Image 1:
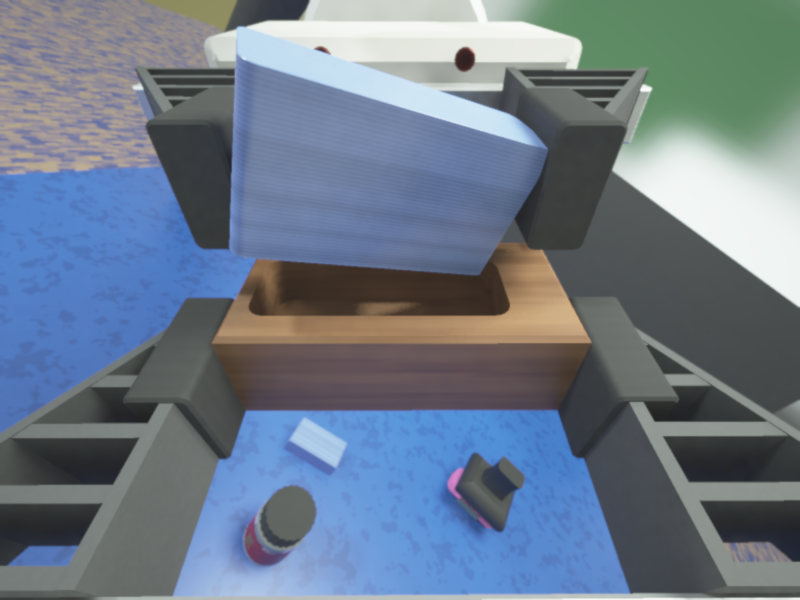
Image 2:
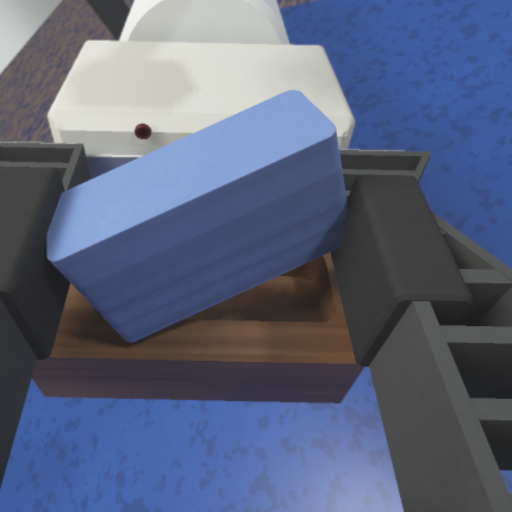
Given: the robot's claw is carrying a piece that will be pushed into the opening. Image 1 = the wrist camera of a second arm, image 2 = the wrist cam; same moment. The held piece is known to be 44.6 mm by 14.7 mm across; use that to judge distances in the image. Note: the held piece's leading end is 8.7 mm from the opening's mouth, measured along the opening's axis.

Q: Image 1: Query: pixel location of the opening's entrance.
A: x=381, y=285
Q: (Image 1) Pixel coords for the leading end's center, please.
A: x=367, y=241
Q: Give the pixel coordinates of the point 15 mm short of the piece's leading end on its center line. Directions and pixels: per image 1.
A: x=393, y=162
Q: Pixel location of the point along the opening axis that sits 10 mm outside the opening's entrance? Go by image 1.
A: x=378, y=240
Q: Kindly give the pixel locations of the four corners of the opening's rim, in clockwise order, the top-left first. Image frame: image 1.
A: x=270, y=259, x=494, y=259, x=514, y=315, x=243, y=316
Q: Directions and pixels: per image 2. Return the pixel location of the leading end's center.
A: x=227, y=262
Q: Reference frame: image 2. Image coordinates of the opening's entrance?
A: x=214, y=280
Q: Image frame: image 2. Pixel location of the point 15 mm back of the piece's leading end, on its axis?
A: x=202, y=210
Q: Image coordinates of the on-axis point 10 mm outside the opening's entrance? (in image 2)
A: x=216, y=251
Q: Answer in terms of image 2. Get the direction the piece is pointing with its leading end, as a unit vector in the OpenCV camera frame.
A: [0.31, 0.69, 0.65]
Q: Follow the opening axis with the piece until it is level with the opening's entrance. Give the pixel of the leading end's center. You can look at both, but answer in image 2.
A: x=225, y=287
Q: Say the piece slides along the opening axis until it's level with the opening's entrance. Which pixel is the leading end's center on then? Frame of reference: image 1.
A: x=370, y=280
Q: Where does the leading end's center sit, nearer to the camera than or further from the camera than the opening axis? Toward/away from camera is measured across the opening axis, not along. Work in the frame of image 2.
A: Nearer
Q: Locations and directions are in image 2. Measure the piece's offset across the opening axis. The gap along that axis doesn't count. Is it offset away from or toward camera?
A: Toward
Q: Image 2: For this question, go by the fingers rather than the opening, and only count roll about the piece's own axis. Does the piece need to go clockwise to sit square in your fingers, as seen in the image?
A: Yes
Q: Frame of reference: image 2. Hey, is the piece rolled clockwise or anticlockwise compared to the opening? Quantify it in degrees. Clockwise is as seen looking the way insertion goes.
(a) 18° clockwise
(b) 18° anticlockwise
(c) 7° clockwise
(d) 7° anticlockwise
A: b
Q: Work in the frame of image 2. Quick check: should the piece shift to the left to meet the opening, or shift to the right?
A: It should shift to the left.
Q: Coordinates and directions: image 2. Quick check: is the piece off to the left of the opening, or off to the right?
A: It's off to the right.
